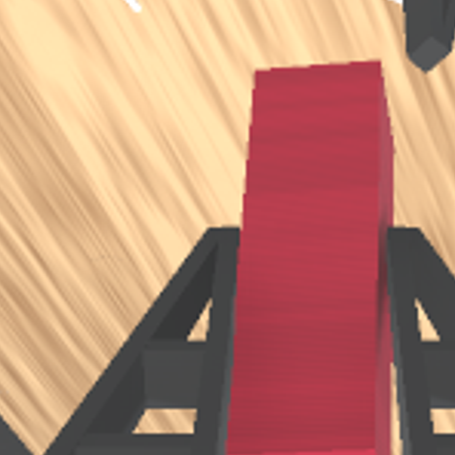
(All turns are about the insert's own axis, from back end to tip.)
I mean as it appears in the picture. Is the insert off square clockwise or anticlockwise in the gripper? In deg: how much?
Anticlockwise, 8°
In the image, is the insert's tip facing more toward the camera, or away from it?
Away
